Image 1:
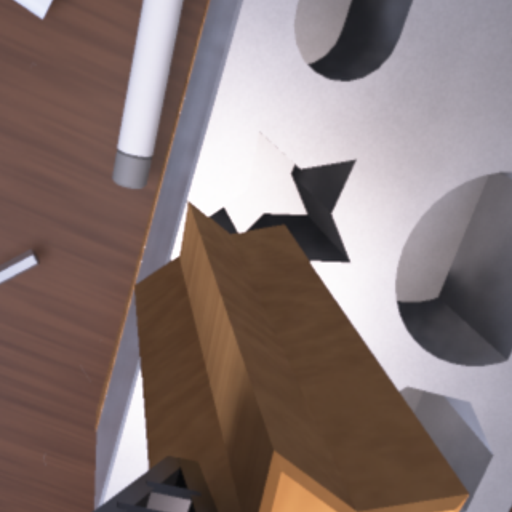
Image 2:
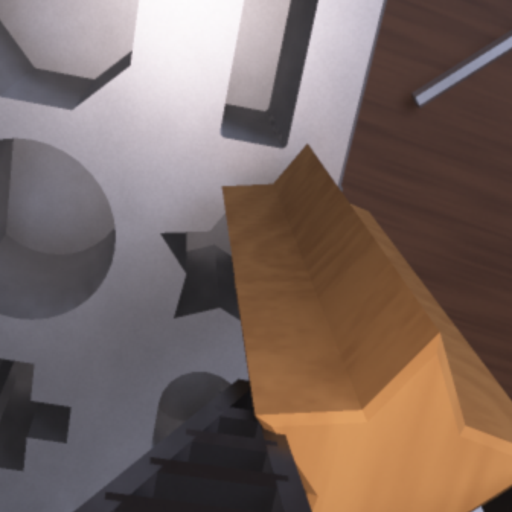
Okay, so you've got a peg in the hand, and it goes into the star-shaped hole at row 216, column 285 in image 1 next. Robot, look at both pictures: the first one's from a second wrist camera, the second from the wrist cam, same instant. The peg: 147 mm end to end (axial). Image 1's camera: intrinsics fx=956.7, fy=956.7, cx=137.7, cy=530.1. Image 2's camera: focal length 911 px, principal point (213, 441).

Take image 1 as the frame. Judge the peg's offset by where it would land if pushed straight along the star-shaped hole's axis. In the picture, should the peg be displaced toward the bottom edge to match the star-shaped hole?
No
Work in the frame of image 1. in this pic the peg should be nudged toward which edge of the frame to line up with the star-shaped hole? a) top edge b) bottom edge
a
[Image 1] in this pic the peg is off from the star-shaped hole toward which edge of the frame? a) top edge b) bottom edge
b
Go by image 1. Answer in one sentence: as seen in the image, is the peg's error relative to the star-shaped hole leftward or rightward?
Its error is leftward.
